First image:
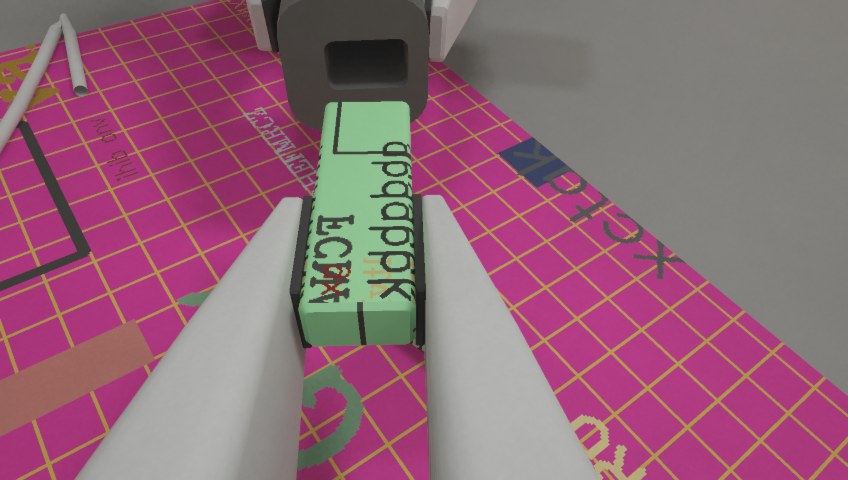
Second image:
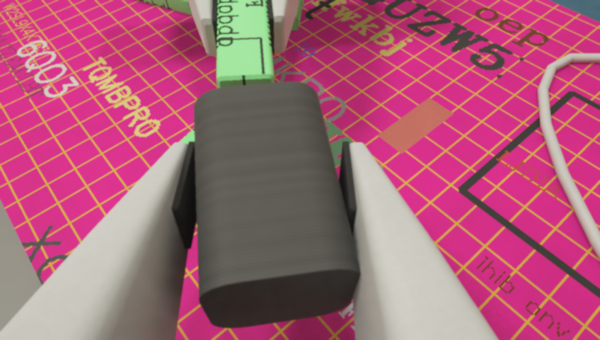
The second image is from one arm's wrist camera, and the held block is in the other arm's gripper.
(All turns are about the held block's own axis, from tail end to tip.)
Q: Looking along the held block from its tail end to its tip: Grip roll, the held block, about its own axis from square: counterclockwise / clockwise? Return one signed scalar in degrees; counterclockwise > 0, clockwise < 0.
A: 0
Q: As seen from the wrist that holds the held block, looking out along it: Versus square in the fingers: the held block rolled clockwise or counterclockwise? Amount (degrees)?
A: 0°
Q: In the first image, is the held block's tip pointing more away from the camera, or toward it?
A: away
